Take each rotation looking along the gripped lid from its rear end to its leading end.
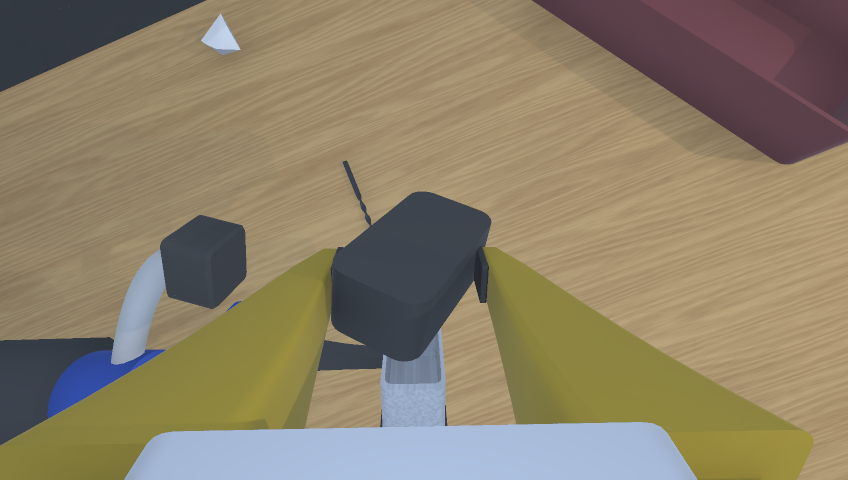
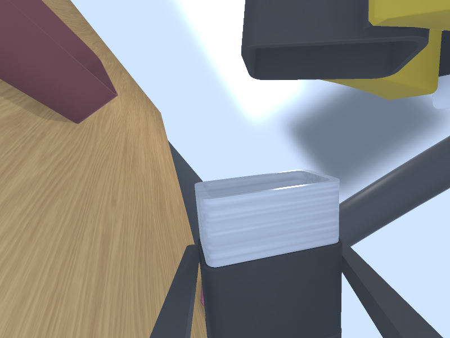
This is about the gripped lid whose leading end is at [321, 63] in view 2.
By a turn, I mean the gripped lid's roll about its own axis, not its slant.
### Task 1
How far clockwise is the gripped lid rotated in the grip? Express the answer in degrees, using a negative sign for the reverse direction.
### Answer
29

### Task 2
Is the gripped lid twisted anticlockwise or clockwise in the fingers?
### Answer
clockwise
